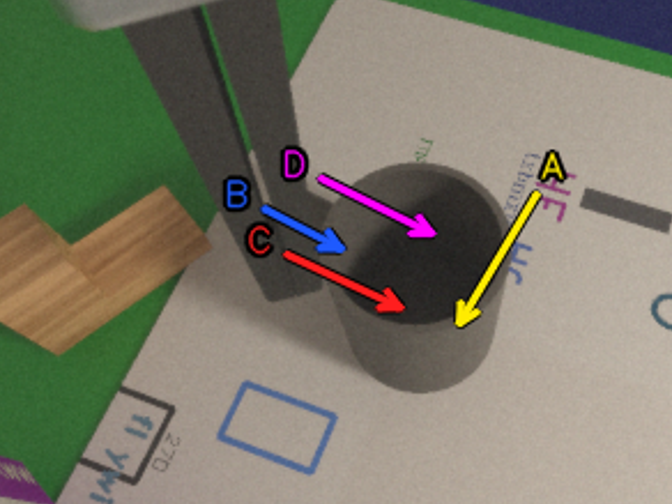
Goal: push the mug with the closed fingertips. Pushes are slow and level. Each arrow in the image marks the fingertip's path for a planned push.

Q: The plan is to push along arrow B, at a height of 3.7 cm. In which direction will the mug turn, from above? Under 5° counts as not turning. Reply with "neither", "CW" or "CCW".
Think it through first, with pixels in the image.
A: The push goes from [264, 209] to [340, 248].
In the image, it goes mostly right.
The center of mass is at [406, 286].
The push's line passes through the center of mass.
Pushing right, through the center of mass, slides it with almost no turn.
Answer: neither
